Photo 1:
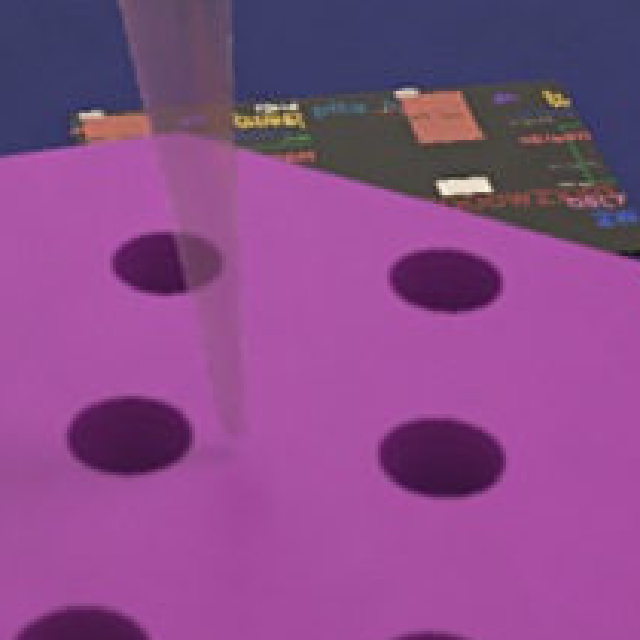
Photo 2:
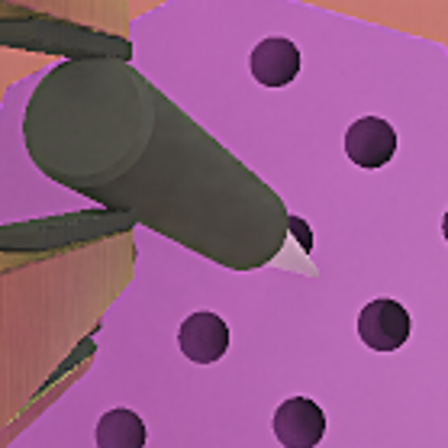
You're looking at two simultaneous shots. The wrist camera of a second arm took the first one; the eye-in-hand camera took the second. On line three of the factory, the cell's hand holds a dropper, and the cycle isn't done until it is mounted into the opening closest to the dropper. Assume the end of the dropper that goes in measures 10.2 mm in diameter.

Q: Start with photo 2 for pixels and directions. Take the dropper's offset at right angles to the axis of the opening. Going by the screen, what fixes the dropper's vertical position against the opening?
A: Bring it higher

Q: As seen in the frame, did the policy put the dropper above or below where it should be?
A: Below

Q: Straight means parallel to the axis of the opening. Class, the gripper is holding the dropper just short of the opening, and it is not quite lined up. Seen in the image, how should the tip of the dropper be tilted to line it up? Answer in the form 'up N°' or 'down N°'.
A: up 7.1°

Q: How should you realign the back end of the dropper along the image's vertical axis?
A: Tilt it down

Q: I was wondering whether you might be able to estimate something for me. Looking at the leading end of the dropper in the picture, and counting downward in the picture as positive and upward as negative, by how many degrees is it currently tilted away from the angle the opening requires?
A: +7.1°

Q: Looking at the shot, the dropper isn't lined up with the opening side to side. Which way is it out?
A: Right

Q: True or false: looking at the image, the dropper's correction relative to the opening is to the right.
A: False

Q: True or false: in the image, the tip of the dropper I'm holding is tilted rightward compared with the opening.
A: True

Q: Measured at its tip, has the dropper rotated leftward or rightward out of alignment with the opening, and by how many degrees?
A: Rightward, 3.7°
